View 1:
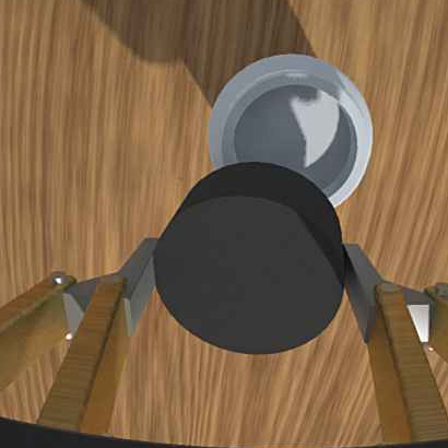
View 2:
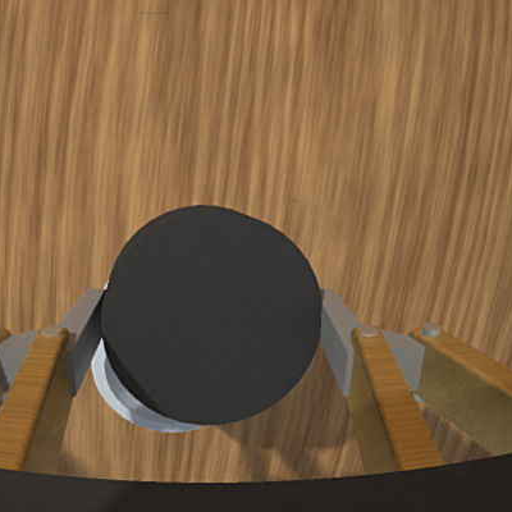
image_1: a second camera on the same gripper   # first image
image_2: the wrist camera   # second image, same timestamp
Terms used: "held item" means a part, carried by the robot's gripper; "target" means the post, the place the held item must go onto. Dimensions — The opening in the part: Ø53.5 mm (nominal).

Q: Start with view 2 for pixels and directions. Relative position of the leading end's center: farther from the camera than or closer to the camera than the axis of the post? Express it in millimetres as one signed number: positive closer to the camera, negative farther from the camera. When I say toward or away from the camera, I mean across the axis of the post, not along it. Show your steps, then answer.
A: View 2: leading end at (202, 300), post at (167, 371)
View 1: leading end at (257, 240), post at (295, 147)
Let g be the gap along the axis, d the offset away from view 2's camera, and s the offset to the right in view 2
s ≈ 8.6 mm
In view 2 it looks -22.7 mm out along the axis: 0.5 g + 0.87 d - 0.04 s = -22.7
In view 1 it looks 23.5 mm out along the axis: 0.21 g - 0.83 d - 0.52 s = 23.5
Solving: g = 9.7 mm, d = -31.3 mm
So: 31.3
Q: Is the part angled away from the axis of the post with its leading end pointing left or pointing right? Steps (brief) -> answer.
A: Leading end at (202, 300)
20 mm back along its center line: (211, 318)
If it were straight, that would be at (201, 327)
The difference has a component of 8.8 px right
At about 3.81 px/mm, that's 8.8 / 3.81 = 2.3 mm
Its rear end leans asin(2.3 / 20) = 7° that way, so its leading end points left
So: Left
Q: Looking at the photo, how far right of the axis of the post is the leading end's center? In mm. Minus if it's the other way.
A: 8.6
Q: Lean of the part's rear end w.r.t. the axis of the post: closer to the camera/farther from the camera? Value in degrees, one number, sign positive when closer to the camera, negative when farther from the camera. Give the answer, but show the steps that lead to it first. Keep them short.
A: Leading end at (202, 300)
20 mm back along its center line: (211, 318)
If it were straight, that would be at (201, 327)
The difference has a component of 10.3 px closer to the camera
At about 3.46 px/mm, that's 10.3 / 3.46 = 3.0 mm
Its rear end leans asin(3.0 / 20) = 9° that way, so its leading end points farther from the camera
So: 9
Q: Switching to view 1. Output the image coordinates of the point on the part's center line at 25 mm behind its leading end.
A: (246, 282)
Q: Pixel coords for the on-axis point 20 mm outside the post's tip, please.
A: (301, 160)
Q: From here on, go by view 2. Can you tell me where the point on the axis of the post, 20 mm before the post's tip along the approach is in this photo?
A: (163, 403)
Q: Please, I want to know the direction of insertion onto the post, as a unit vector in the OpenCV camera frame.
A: [0.00, -0.19, 0.98]
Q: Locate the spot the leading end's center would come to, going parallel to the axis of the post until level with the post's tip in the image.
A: (203, 288)
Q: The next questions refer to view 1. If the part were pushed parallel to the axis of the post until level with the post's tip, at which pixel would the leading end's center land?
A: (257, 229)
